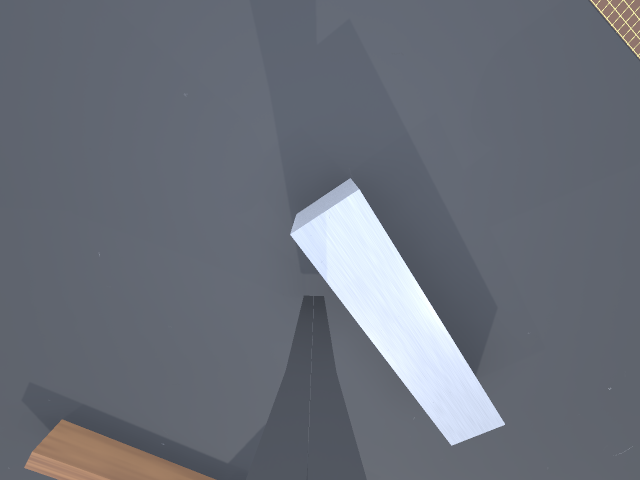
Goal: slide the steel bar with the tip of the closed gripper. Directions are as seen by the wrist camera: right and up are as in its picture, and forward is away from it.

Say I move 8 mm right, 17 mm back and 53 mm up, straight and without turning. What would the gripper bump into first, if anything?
The steel bar

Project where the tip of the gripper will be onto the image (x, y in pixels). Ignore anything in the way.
[328, 209]

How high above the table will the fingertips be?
9 mm
